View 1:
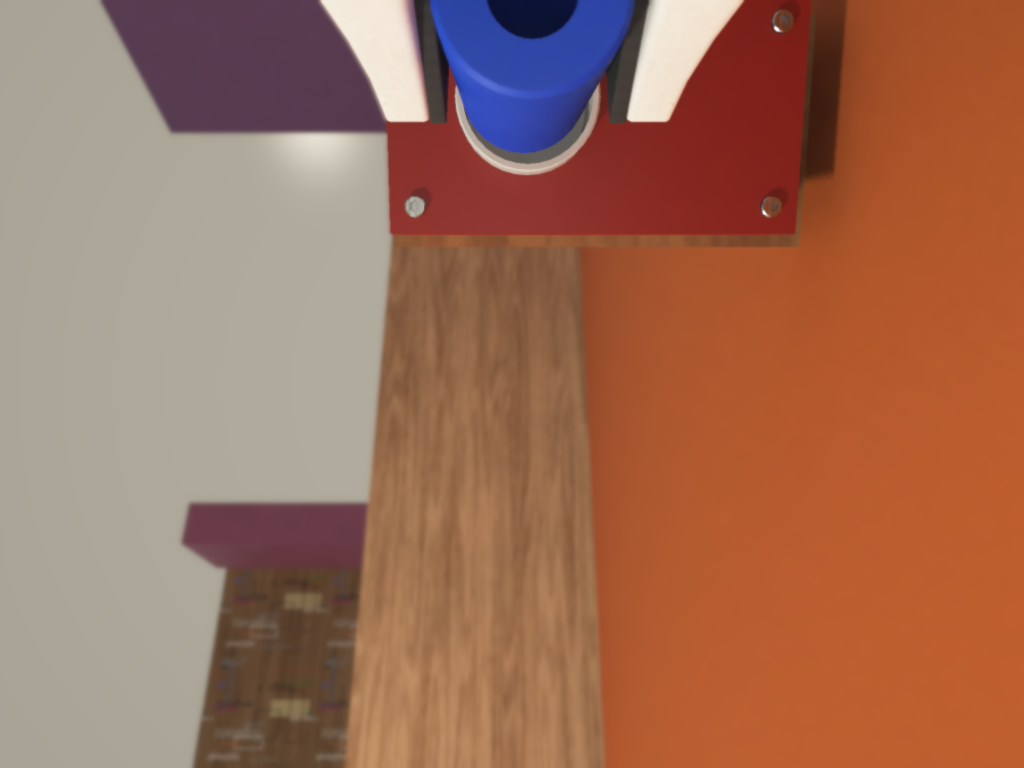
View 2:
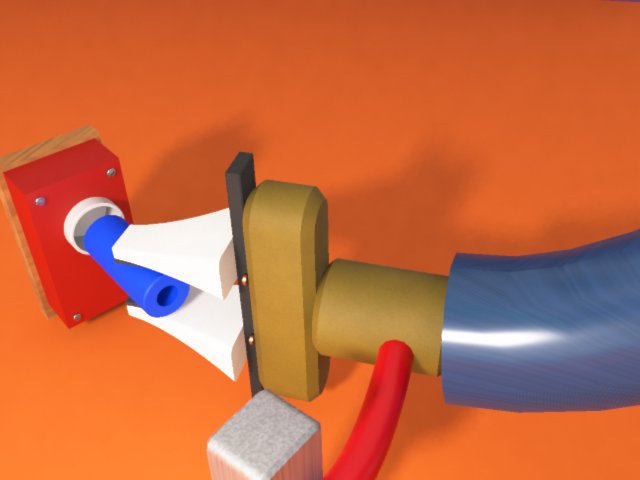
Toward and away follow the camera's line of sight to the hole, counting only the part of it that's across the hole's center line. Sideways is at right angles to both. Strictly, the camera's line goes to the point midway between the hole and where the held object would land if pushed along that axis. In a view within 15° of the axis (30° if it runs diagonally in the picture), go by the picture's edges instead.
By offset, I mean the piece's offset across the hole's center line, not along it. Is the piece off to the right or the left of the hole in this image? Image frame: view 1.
The left
